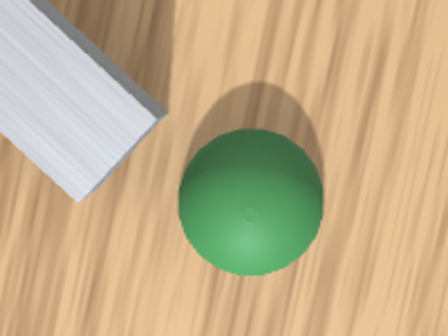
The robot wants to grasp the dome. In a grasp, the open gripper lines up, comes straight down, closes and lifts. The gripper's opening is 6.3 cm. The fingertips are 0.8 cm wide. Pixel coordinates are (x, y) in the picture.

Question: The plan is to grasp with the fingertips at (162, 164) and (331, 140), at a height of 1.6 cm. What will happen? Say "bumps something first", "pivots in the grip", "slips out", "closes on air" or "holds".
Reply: slips out
